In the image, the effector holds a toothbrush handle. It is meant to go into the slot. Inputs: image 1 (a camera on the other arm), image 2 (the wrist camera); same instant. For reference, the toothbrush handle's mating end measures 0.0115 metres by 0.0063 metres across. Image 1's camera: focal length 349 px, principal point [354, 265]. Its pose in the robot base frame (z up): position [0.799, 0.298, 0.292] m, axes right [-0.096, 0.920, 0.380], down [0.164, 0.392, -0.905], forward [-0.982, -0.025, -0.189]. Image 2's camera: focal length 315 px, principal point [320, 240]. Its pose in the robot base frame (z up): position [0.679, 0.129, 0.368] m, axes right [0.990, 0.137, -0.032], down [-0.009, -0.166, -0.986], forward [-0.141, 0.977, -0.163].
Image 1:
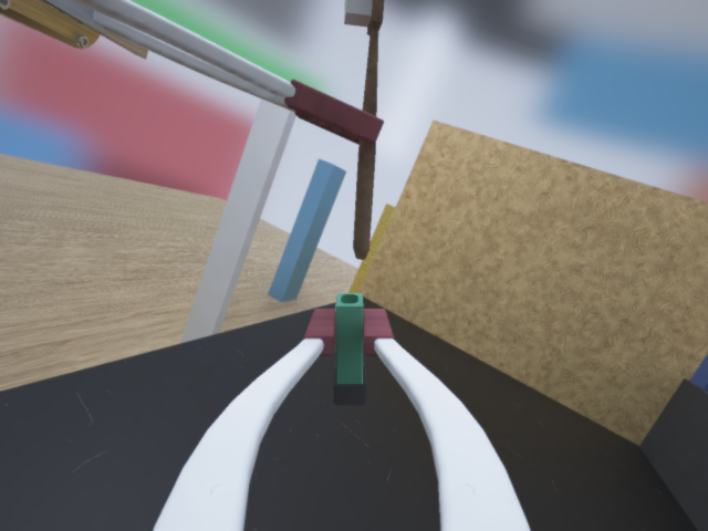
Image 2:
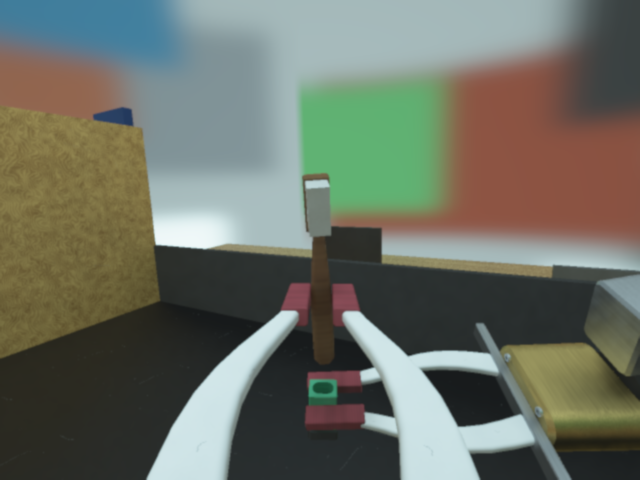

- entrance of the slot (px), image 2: [323, 387]

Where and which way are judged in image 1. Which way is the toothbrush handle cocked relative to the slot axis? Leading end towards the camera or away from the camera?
towards

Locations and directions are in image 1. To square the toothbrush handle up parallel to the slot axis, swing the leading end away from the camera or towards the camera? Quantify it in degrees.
away, 2°
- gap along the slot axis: 18.1 mm
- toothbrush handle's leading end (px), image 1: [360, 258]

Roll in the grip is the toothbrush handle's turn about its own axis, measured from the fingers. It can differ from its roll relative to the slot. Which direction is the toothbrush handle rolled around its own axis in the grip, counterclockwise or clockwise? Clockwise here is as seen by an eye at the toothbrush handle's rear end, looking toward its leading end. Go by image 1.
counterclockwise
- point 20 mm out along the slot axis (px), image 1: [349, 253]
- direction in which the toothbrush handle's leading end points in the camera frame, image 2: [0.04, 0.88, 0.48]
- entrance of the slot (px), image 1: [349, 298]

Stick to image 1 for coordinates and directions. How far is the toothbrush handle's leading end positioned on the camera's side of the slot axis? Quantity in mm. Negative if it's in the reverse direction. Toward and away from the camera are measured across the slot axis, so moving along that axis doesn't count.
0.8
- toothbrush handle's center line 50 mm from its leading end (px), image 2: [321, 292]
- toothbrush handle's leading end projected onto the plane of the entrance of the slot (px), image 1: [360, 299]

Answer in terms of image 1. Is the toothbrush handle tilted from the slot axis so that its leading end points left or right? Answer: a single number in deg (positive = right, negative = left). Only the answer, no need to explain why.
-3
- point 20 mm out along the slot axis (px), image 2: [323, 366]
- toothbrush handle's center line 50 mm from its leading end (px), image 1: [368, 131]
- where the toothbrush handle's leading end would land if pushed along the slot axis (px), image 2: [324, 380]
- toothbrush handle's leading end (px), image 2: [324, 361]
